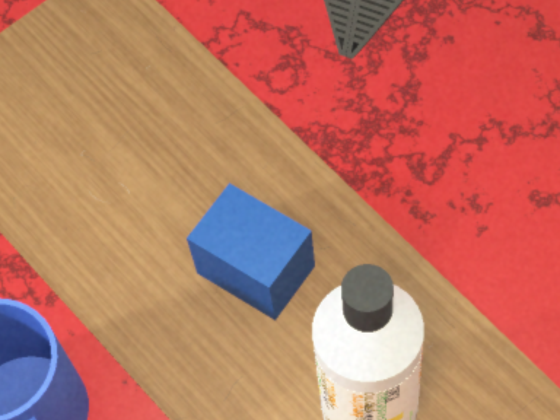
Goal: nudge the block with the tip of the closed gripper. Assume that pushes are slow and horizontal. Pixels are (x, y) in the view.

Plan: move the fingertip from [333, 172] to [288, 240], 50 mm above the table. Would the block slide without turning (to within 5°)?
No.
